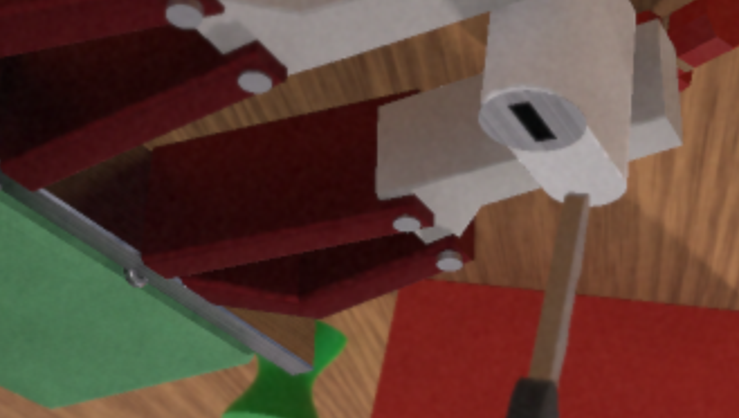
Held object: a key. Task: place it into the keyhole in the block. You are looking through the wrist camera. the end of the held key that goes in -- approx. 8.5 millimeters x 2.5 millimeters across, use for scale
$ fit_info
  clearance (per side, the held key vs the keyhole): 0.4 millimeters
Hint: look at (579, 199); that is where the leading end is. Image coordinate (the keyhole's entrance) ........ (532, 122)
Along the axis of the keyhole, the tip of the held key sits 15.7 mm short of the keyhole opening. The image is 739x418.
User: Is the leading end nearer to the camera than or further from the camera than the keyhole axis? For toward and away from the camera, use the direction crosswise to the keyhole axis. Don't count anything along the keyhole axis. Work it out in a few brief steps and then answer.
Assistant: Leading end at (579, 199), keyhole at (532, 122)
Gap along the axis ≈ 15.7 mm
Pushed straight in, it lands at (587, 91)
Its miss has a component of 34.4 px nearer to the camera
Scale that way ≈ 4.35 px/mm
Offset = 34.4 / 4.35 = 7.9 mm
Answer: Nearer
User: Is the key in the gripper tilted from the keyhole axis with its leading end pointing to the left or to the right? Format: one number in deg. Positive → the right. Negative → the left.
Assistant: 6
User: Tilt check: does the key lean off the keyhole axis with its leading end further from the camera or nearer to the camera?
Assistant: Further
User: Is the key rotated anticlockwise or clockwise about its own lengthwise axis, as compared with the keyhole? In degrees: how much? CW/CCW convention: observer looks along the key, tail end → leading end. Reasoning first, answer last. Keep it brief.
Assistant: Across its leading end, its midline runs from (570, 199) to (589, 200)
Matched to the keyhole, that would run from (570, 201) to (589, 198)
So it's rolled about 19° clockwise
Answer: Clockwise, 19 deg
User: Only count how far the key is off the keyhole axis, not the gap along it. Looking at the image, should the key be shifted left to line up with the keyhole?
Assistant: Yes
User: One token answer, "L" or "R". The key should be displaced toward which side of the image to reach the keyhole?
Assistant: L
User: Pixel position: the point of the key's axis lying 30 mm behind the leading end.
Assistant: (540, 407)
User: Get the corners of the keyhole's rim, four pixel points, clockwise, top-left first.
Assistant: (506, 105), (529, 100), (557, 138), (535, 142)
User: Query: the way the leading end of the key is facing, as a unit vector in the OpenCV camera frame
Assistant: [0.16, -0.85, 0.50]
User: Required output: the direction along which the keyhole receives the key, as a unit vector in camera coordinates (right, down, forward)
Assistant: [0.07, -0.94, 0.35]
